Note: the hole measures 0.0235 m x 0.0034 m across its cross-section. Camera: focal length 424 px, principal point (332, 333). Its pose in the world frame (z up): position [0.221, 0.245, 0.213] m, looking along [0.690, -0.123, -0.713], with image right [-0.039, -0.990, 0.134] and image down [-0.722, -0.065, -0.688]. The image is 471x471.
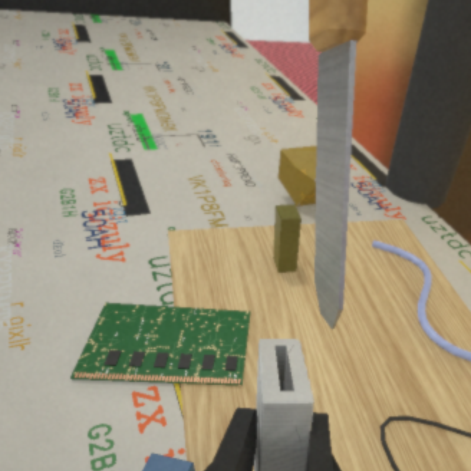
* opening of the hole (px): (283, 366)
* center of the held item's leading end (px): (326, 321)
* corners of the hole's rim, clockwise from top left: (274, 345), (286, 345), (294, 391), (280, 391)
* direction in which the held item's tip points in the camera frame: [-0.03, 0.90, 0.44]

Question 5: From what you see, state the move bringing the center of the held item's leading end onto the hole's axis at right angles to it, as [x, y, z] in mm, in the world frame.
[-8.9, 11.2, 3.3]

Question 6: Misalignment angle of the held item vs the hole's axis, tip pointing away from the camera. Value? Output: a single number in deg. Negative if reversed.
1

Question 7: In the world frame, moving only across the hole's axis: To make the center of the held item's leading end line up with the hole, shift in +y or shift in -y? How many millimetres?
+y, 11.2 mm

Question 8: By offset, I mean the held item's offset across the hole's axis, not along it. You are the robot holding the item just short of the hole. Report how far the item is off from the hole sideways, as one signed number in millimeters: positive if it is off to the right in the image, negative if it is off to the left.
+10.5 mm

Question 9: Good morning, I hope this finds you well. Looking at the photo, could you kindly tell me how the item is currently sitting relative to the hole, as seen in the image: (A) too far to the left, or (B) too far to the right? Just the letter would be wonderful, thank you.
B

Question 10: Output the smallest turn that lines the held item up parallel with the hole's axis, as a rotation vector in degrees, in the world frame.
[4, 0, -2]

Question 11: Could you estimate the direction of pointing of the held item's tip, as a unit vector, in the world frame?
[-0.34, -0.08, -0.94]

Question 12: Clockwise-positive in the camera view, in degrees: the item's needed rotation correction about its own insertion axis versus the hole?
8°

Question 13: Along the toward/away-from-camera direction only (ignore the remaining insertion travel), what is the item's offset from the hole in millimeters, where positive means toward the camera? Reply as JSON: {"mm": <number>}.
{"mm": -10.3}
